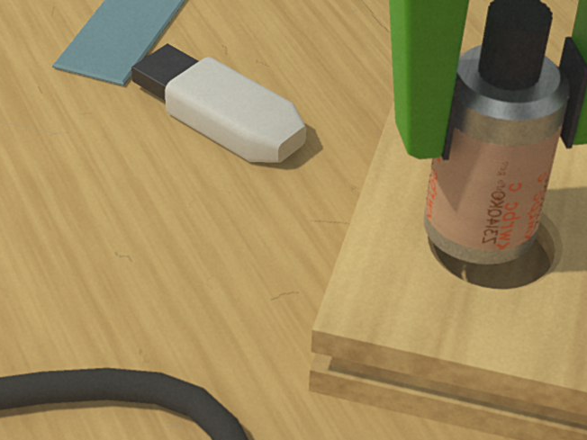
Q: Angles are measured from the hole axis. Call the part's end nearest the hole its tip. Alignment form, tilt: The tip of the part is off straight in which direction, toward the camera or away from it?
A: The tip is off straight by 2.1° toward the camera.
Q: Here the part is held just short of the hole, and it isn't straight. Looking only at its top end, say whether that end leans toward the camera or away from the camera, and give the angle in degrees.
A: Away from the camera, 2.1°
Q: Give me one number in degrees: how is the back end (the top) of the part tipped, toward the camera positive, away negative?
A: -2.1°
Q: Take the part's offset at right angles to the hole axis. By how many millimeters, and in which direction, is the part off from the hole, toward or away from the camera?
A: 1 mm away from the camera
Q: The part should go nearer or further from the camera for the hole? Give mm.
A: Nearer, 1 mm.
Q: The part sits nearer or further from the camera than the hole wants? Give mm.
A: Further, 1 mm.
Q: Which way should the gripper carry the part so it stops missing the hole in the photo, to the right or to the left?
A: It should carry it to the right.
